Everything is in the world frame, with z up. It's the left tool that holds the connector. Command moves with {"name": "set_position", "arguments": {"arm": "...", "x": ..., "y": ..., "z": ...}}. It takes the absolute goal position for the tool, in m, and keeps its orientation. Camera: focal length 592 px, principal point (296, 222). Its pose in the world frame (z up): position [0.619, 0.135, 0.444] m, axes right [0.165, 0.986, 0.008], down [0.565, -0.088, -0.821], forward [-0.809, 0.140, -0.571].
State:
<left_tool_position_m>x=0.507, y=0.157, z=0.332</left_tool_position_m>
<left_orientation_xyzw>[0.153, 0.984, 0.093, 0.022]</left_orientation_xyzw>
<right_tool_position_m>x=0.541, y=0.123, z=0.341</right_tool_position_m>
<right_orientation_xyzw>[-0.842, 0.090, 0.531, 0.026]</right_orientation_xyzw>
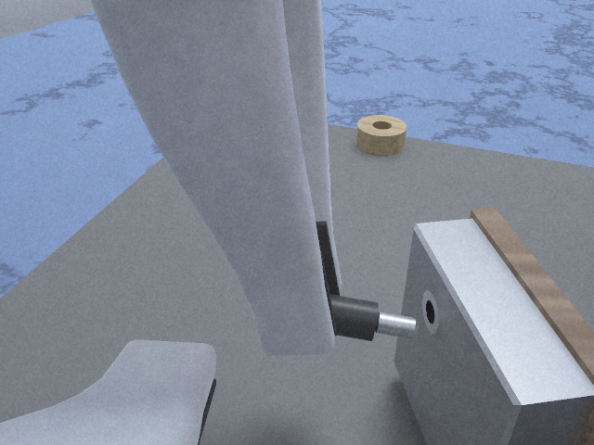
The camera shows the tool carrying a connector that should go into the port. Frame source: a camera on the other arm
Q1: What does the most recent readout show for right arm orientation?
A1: [-0.842, 0.090, 0.531, 0.026]
